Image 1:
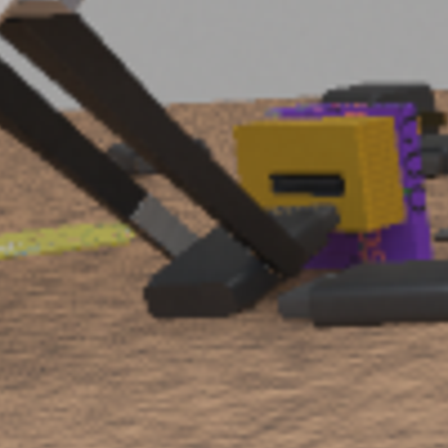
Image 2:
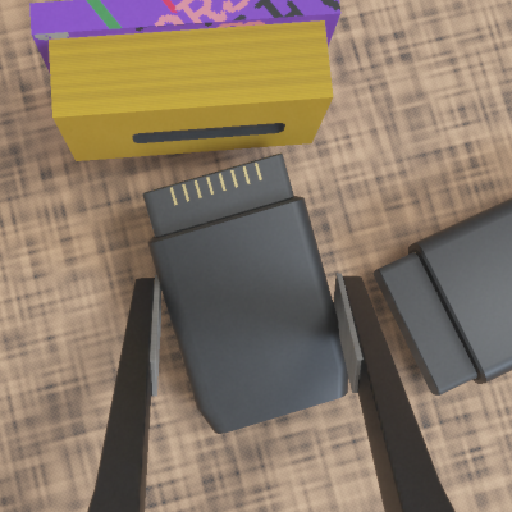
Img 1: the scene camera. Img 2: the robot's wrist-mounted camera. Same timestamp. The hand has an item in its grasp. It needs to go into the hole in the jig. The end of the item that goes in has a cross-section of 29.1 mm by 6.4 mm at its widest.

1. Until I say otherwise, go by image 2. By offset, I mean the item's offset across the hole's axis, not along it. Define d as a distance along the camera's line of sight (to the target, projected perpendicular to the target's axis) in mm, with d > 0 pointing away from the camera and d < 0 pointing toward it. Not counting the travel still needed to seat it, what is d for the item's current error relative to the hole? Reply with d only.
8
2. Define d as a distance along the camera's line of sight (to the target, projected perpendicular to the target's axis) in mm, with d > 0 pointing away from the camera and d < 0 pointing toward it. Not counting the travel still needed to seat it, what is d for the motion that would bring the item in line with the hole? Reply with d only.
-8
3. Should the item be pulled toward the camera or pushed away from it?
pulled
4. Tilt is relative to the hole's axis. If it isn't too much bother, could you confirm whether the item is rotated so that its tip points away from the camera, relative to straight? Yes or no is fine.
No
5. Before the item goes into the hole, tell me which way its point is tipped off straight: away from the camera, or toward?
Toward
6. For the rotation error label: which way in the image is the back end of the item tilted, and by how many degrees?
Right, 11°
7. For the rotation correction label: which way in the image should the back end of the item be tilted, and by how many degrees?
Left, 11°
